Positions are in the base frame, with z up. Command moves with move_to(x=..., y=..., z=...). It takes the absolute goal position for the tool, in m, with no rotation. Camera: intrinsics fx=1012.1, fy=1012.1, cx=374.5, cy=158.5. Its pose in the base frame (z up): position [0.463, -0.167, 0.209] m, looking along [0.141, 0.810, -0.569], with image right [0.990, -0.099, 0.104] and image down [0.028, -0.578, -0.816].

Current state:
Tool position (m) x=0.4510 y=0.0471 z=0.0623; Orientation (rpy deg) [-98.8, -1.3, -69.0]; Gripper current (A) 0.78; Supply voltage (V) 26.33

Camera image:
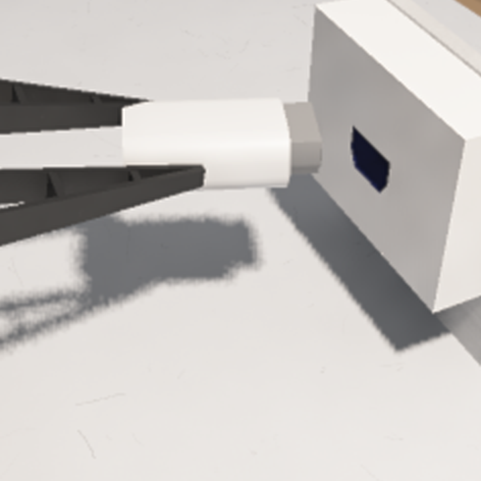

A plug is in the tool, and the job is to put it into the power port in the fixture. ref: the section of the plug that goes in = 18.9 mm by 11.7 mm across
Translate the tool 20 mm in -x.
move_to(x=0.4310, y=0.0471, z=0.0623)

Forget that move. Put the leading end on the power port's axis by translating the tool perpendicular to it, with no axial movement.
move_to(x=0.4519, y=0.0453, z=0.0522)
